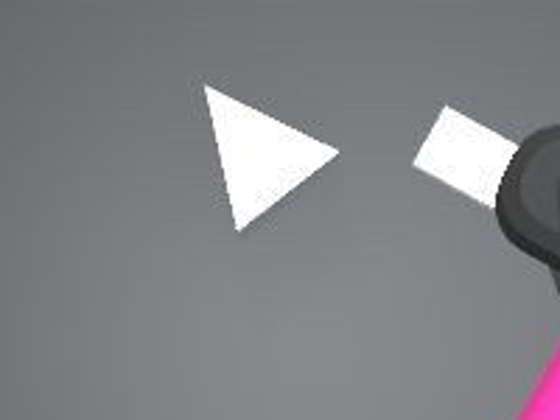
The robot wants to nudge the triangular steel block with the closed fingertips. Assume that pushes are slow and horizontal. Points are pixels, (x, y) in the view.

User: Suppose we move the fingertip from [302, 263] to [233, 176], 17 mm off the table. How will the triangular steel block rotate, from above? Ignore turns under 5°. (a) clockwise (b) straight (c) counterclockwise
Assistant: a
